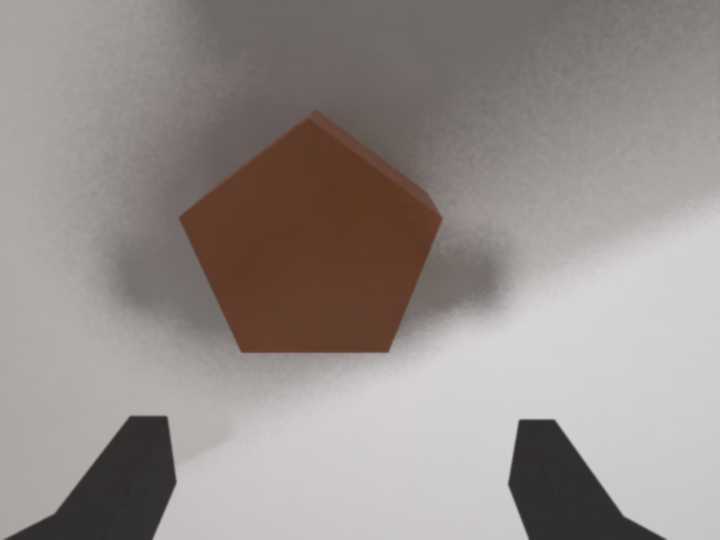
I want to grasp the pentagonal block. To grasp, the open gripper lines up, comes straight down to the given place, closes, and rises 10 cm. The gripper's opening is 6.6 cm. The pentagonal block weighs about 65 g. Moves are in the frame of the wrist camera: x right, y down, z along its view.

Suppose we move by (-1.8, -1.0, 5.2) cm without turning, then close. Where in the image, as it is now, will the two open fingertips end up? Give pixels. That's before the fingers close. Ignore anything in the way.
(176, 353) and (400, 356)

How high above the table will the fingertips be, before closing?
1.5 cm

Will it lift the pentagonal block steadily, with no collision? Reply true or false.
false

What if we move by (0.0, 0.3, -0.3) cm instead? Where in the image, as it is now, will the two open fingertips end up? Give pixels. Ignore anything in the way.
(166, 472) and (517, 474)
